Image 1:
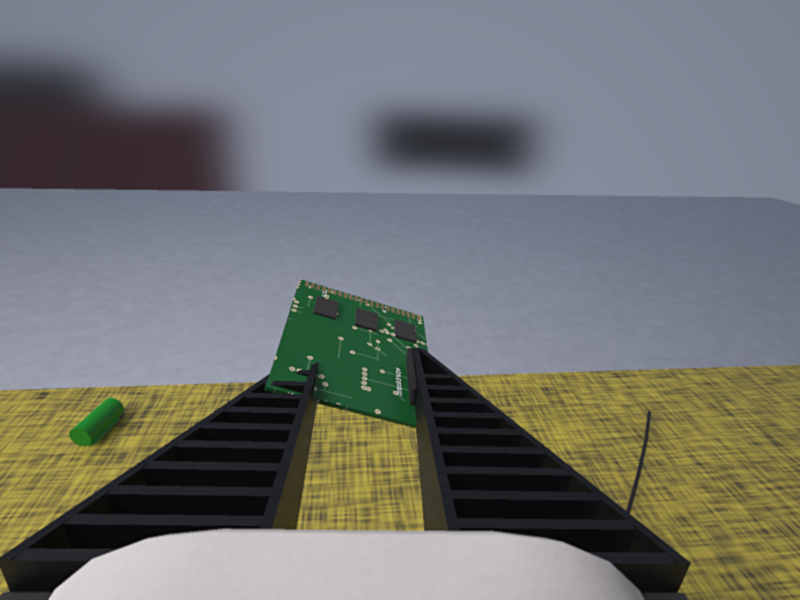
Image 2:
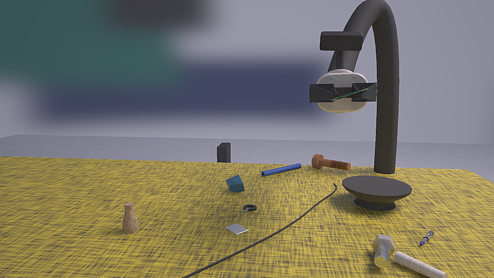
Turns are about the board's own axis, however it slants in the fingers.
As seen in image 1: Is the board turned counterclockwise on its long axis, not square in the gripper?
no
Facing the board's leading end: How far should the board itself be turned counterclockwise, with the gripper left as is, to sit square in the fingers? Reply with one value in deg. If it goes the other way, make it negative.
-17
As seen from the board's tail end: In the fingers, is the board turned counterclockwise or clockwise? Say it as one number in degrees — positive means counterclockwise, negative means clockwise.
-17
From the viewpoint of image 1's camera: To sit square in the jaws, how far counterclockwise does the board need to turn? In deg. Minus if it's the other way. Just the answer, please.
+17
